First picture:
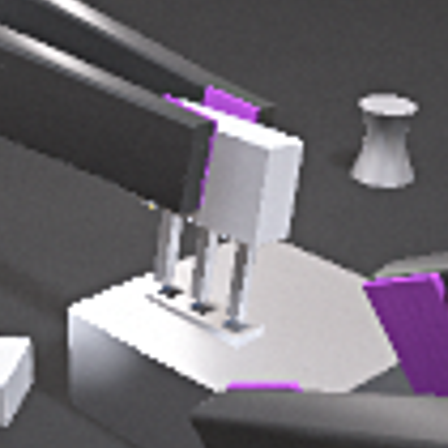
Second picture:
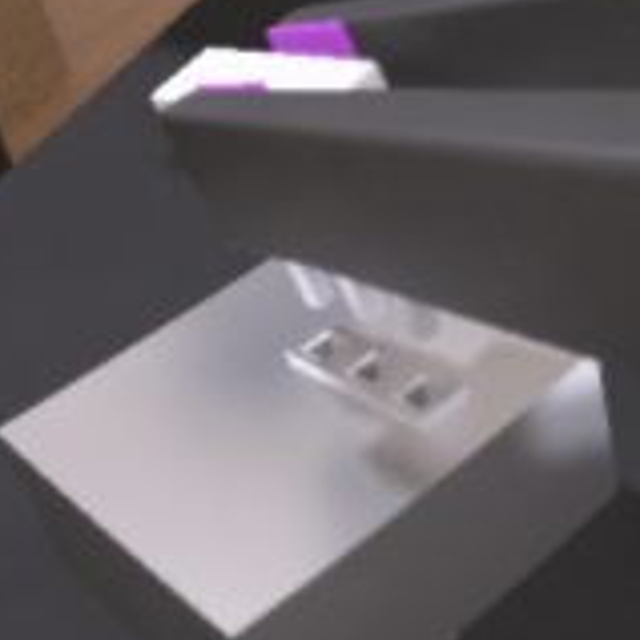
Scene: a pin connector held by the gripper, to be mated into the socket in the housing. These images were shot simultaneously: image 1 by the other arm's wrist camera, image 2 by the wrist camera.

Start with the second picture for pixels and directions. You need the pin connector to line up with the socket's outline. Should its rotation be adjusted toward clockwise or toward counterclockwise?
It should be adjusted toward clockwise.

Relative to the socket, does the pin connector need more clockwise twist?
Yes.

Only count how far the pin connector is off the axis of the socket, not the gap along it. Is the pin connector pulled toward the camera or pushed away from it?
pushed

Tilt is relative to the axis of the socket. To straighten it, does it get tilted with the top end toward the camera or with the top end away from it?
Top away

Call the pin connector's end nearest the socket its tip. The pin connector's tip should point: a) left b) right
a

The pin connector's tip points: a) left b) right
b

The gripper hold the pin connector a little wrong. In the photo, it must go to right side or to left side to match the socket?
Left side

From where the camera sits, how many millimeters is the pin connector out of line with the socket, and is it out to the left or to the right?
2.3 mm, to the right
